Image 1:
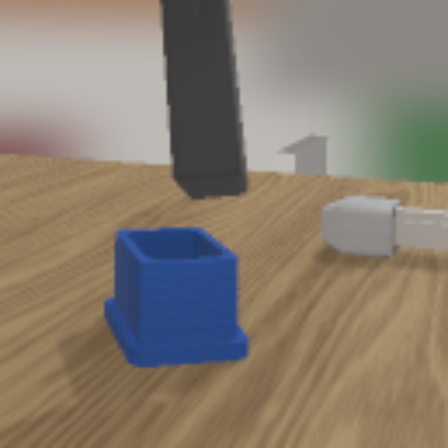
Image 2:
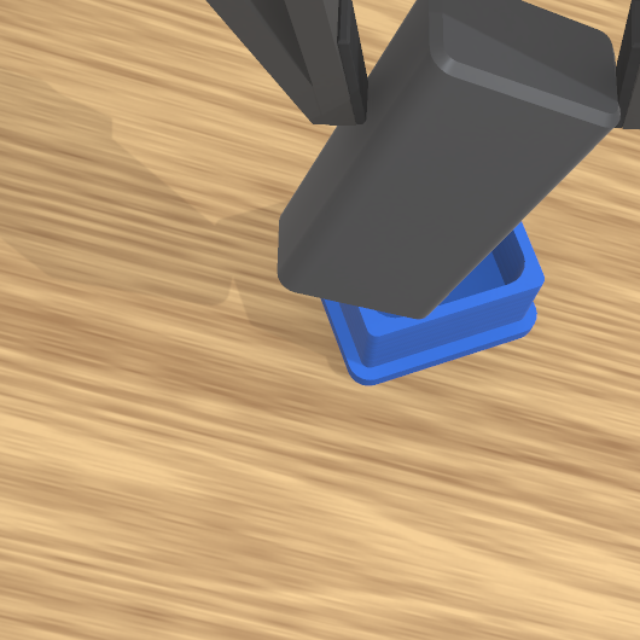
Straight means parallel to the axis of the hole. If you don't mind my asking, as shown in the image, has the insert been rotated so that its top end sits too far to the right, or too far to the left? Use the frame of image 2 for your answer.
Its top end sits 17° too far to the right.
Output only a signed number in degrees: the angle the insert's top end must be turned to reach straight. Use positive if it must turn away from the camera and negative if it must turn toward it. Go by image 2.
-11
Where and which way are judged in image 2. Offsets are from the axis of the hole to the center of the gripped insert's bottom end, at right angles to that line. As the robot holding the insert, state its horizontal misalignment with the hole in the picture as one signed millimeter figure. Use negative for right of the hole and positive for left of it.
+11.0 mm
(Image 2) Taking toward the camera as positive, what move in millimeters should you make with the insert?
-11.2 mm
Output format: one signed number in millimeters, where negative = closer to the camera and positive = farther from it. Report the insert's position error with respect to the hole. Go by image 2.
-11.2
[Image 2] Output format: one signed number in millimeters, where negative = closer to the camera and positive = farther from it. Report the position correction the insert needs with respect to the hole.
11.2
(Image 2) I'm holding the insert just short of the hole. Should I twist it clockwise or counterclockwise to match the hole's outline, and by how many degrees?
Counterclockwise, 22 degrees.
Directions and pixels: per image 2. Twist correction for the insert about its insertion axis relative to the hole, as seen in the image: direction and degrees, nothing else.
counterclockwise 22°
